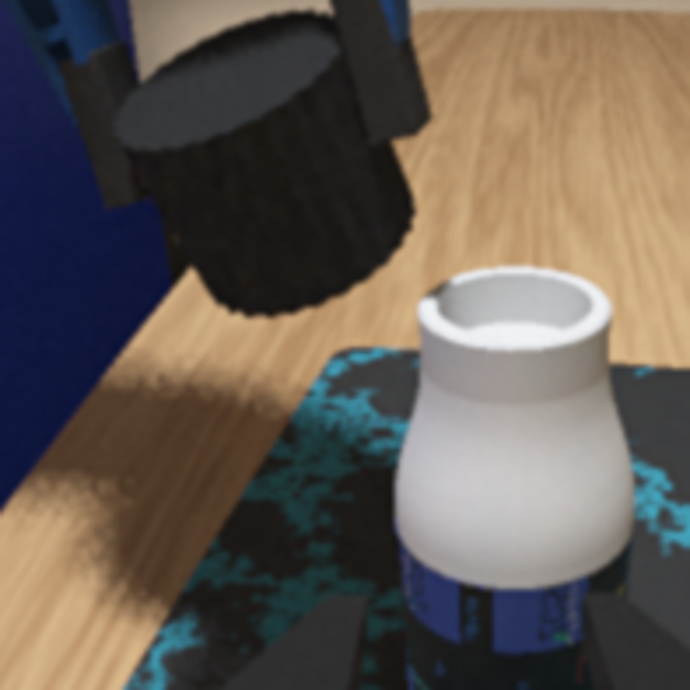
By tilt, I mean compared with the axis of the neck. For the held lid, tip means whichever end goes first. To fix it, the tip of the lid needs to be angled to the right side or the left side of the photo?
It needs to be angled to the left side.

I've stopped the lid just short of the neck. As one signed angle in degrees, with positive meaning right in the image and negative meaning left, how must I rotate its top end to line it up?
16°

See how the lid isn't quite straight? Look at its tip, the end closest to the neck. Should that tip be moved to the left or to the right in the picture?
Left

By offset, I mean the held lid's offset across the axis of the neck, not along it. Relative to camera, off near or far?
Far

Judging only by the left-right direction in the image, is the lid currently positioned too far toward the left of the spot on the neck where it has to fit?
Yes

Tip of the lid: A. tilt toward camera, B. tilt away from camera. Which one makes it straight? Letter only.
A

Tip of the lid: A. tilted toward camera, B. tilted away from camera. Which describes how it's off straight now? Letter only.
B

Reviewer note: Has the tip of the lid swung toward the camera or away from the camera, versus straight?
The tip has swung 16° away from the camera.
